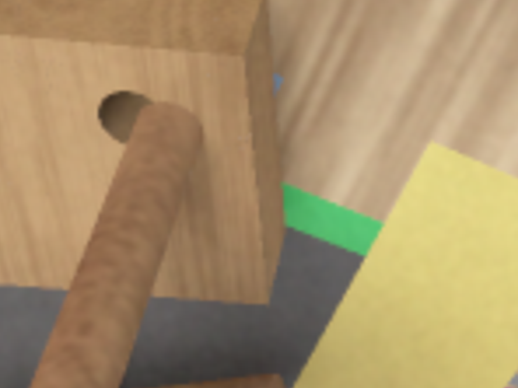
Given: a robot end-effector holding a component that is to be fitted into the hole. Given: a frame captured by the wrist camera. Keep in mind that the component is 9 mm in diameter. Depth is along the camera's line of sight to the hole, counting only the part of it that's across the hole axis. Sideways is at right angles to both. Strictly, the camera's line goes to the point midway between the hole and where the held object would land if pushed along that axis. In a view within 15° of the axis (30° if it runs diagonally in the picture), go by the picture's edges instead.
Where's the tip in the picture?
[170, 129]
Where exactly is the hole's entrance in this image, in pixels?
[132, 120]
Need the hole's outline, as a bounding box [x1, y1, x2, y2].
[97, 91, 167, 147]
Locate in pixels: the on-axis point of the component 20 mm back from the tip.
[134, 226]
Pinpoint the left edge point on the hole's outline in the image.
[98, 106]
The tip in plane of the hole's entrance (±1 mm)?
yes
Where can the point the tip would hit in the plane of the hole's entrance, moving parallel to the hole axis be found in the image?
[171, 127]
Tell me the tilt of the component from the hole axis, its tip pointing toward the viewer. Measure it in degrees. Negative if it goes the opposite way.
2
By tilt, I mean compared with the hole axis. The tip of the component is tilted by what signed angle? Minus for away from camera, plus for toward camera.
+2°
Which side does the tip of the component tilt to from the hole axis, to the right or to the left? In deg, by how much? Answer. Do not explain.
1° right
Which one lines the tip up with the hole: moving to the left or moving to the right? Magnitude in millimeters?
4.9 mm left
